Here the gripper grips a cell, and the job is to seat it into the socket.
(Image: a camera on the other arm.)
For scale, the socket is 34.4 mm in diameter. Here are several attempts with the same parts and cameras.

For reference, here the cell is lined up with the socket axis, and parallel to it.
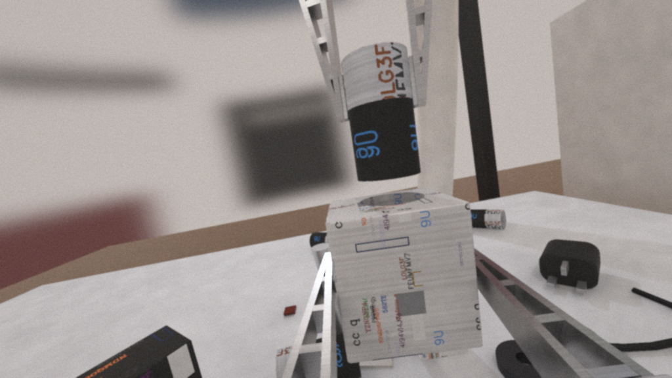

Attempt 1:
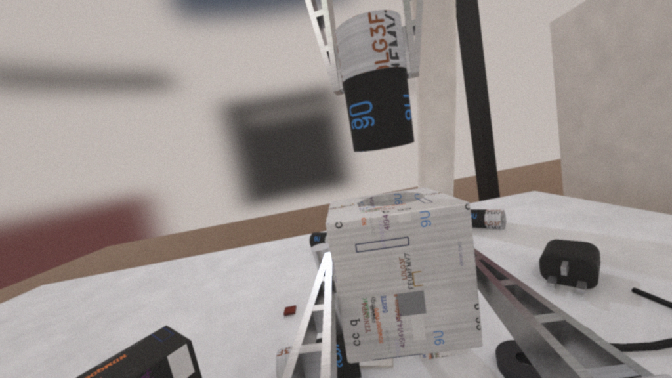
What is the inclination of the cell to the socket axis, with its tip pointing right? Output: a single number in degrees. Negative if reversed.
0.3

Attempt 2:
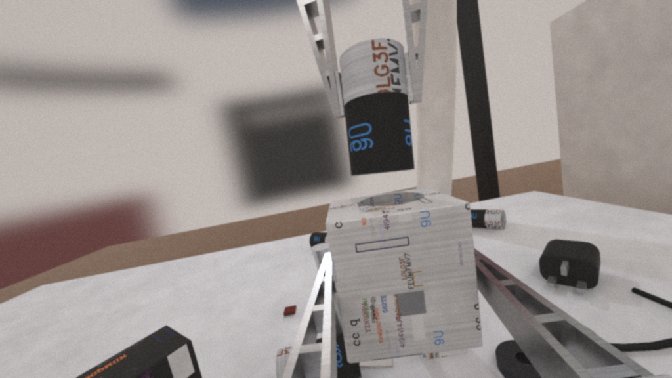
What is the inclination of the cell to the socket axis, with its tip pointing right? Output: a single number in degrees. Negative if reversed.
-1.9
